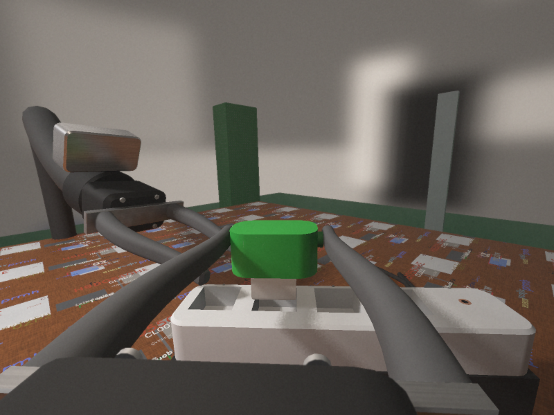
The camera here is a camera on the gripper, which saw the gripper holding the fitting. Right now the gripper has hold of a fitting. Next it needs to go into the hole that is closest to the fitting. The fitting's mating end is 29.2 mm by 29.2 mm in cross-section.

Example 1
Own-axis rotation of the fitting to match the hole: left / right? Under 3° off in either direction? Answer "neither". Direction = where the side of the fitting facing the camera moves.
neither

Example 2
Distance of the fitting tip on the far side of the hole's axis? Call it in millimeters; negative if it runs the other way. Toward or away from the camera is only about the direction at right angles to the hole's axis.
0.0

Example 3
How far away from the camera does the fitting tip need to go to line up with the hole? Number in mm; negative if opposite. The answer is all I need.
0.0

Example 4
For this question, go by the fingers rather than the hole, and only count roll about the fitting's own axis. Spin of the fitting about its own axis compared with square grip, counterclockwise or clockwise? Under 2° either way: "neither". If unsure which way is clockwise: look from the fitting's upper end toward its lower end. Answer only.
neither

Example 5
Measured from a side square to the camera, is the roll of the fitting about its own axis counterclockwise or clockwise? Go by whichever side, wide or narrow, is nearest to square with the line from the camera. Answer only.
clockwise

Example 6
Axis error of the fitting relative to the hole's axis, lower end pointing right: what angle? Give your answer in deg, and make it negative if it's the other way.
0

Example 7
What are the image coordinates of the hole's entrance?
(275, 298)

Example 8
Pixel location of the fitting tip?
(275, 288)

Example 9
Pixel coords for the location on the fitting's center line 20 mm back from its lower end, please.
(275, 262)

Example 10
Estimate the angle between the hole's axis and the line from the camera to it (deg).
58

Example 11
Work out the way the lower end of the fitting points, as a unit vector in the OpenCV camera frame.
[0.02, 0.98, 0.20]

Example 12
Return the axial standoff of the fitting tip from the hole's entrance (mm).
7.5

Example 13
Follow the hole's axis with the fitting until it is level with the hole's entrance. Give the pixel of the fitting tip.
(275, 298)

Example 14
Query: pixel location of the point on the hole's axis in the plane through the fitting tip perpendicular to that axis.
(275, 288)

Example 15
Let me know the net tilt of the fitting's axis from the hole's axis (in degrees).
0
